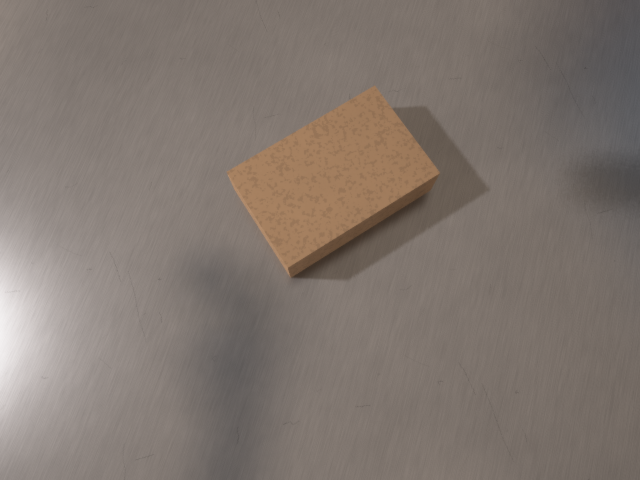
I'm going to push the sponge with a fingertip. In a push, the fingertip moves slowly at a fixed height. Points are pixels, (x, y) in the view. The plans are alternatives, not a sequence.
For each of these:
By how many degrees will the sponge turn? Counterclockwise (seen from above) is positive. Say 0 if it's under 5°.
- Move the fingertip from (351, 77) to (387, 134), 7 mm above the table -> -25
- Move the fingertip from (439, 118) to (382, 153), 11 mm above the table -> 0
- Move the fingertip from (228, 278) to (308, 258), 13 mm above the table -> 18
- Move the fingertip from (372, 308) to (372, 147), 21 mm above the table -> 37
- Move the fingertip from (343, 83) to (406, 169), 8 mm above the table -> -44
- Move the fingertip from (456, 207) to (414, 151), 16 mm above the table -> 24
